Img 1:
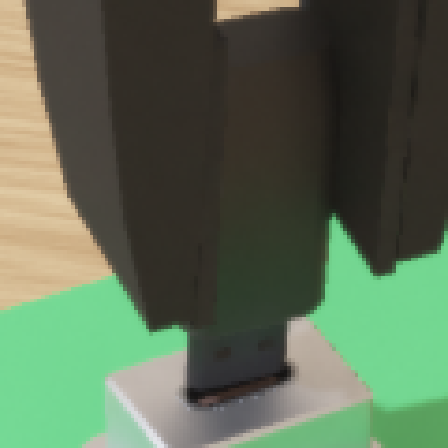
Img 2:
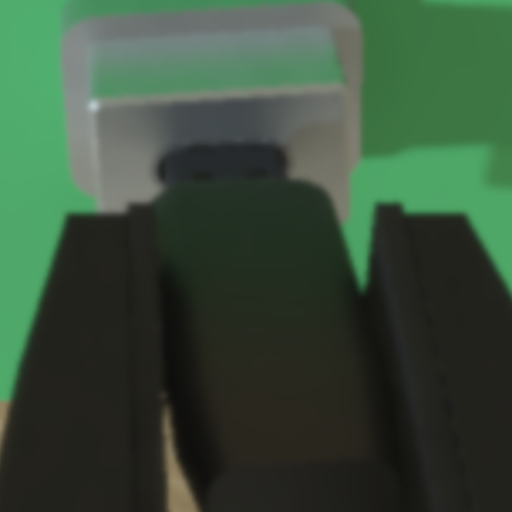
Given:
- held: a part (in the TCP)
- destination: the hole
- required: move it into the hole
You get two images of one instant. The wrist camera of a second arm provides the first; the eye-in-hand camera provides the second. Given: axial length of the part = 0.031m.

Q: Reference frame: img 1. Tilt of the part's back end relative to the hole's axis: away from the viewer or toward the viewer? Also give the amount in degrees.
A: away, 1°
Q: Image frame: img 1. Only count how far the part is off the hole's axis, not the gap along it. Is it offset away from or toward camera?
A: Away
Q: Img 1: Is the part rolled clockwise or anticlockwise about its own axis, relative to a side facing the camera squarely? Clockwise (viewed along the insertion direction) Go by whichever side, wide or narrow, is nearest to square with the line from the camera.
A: anticlockwise
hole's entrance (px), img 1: [238, 382]
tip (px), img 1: [235, 374]
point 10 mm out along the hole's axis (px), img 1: [240, 279]
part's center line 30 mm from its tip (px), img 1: [259, 48]
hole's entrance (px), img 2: [222, 167]
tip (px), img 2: [222, 161]
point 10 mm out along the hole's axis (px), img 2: [235, 258]
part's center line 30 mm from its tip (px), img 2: [299, 492]
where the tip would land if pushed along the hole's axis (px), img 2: [222, 158]
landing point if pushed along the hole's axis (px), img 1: [235, 377]
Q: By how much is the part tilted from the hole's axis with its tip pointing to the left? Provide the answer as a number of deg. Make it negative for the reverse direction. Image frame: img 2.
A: 3
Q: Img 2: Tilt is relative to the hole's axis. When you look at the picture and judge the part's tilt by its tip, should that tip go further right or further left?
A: The tip should go further right.
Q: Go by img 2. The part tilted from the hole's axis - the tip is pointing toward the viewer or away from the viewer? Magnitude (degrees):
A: toward, 1°
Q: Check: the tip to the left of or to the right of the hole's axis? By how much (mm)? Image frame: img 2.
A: right, 0.1 mm
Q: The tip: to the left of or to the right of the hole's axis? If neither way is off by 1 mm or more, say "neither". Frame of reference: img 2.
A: neither
